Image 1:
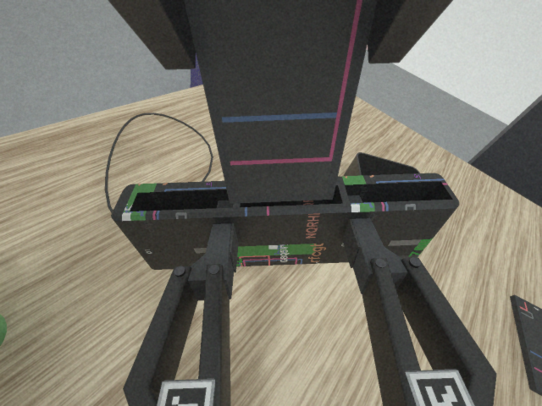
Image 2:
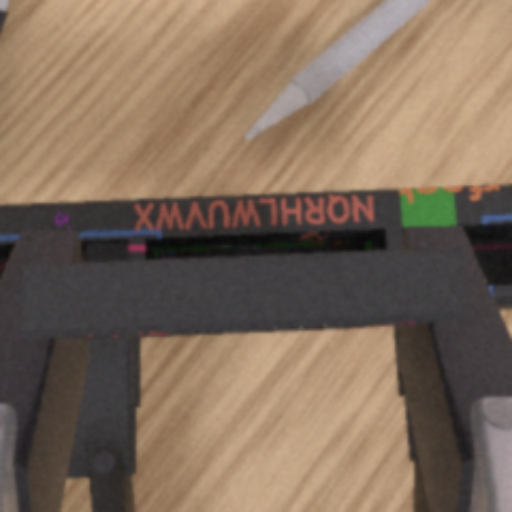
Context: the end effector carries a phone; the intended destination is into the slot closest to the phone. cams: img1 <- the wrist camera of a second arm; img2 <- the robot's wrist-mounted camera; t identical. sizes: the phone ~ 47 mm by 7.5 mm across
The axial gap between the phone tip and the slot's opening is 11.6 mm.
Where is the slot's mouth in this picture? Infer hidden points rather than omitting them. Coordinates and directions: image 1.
x=290, y=195
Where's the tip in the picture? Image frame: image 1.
x=280, y=196
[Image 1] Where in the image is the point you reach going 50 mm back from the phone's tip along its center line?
x=280, y=91
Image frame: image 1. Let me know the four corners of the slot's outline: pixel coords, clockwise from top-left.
x=241, y=188, x=337, y=185, x=343, y=203, x=239, y=207
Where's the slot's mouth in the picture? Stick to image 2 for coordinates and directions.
x=266, y=264
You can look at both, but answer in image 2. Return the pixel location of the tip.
x=242, y=314
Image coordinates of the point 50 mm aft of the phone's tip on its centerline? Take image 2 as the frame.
x=242, y=308
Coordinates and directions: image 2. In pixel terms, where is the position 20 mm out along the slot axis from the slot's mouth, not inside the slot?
x=269, y=257
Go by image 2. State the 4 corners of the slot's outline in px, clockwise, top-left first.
x=144, y=238, x=385, y=228, x=390, y=290, x=146, y=300
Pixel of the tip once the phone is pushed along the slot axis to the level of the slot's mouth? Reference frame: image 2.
x=242, y=316
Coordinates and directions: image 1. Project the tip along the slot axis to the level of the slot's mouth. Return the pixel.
x=280, y=212
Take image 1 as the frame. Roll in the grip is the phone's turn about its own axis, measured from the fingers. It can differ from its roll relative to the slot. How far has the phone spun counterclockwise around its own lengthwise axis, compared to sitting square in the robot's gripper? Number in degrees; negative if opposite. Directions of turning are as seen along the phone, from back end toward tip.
+2
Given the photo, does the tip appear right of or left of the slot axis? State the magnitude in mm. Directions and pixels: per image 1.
left, 4.8 mm
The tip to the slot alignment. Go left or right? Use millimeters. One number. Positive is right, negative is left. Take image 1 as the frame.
+4.8
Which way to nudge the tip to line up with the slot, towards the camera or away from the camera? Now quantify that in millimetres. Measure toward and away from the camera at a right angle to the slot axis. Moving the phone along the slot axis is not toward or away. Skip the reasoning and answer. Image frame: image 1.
away, 11.3 mm
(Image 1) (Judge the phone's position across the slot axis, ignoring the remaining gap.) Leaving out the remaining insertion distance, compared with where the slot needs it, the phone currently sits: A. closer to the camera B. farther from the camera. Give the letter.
A
